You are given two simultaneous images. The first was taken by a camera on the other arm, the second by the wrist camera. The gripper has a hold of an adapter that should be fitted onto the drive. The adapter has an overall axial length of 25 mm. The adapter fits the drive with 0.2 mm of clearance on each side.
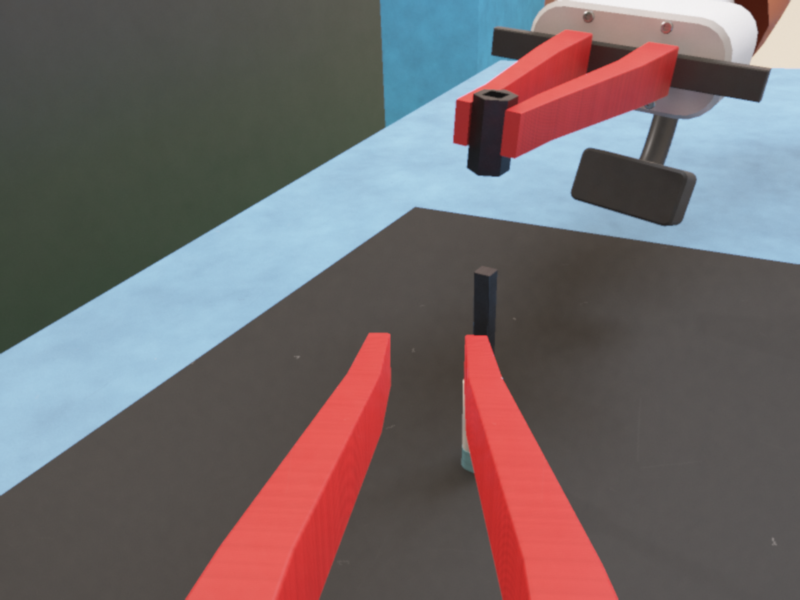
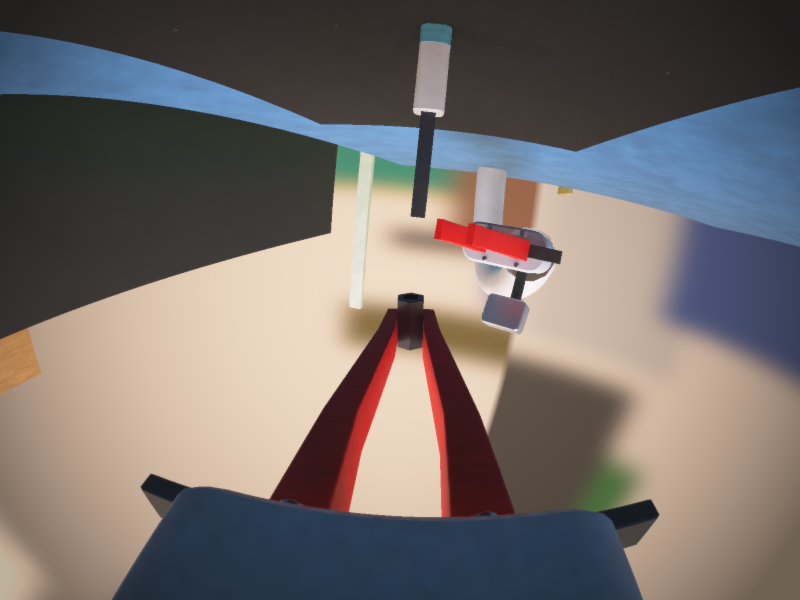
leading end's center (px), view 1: (487, 169)
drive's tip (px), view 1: (485, 270)
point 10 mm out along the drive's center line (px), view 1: (486, 245)
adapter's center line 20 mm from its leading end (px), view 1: (494, 109)
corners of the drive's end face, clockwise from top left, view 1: (473, 272), (482, 265), (497, 269), (489, 276)
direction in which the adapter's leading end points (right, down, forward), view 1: [-0.03, 0.85, 0.53]
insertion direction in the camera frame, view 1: [0.03, 0.89, 0.46]
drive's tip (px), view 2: (417, 216)
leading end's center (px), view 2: (410, 297)
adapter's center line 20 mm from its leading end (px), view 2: (410, 335)
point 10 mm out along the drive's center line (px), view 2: (415, 239)
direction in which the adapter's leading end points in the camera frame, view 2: [0.00, -0.95, -0.32]
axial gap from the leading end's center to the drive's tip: 37.7 mm
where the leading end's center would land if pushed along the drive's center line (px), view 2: (419, 216)
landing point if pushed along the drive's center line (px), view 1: (485, 273)
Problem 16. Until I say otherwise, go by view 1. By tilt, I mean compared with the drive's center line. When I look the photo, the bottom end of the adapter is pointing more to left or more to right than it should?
left
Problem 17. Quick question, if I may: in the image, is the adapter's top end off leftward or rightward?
It is off 4.1° rightward.
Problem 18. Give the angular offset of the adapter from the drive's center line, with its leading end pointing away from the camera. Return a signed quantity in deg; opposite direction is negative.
+4.1
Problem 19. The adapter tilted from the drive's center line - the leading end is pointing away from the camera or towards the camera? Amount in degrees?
away, 4.1 degrees
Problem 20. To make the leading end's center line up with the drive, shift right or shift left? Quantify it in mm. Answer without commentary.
right, 0.2 mm
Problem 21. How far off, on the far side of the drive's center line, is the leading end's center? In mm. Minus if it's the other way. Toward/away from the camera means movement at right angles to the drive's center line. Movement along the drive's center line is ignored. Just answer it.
-2.3
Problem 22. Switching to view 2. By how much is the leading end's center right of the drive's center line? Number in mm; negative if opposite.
+0.9
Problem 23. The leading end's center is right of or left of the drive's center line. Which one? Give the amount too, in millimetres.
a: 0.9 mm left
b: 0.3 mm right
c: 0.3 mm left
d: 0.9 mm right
d
